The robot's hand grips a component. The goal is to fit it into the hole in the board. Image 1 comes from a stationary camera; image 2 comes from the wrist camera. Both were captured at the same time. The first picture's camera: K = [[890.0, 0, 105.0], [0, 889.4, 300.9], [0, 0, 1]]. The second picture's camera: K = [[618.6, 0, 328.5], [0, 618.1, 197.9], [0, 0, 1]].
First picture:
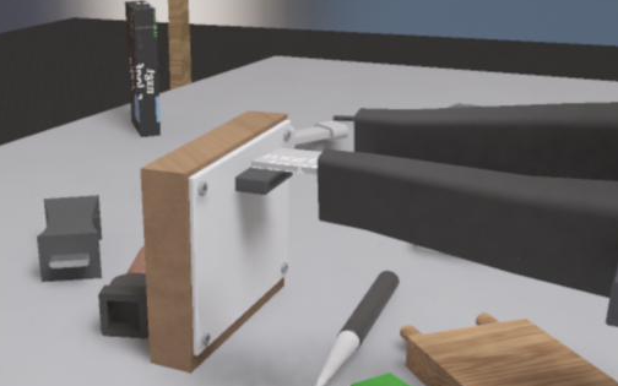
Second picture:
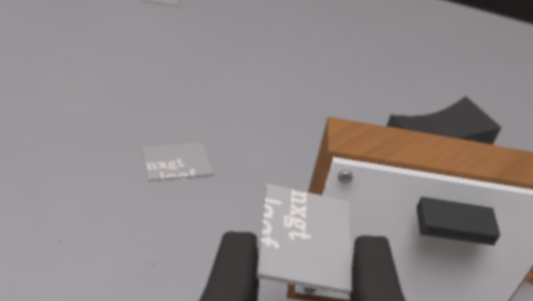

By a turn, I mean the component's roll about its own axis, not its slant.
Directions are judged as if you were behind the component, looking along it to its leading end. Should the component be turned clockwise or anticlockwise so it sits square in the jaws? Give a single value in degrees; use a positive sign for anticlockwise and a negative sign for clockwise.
+14
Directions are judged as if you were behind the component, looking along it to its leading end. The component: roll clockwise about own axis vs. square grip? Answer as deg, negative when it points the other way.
+14
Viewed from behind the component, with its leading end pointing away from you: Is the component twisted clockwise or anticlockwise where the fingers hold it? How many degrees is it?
Clockwise, 14°
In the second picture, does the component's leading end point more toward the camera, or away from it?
Away
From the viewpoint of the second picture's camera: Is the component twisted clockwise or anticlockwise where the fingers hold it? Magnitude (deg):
Clockwise, 14°
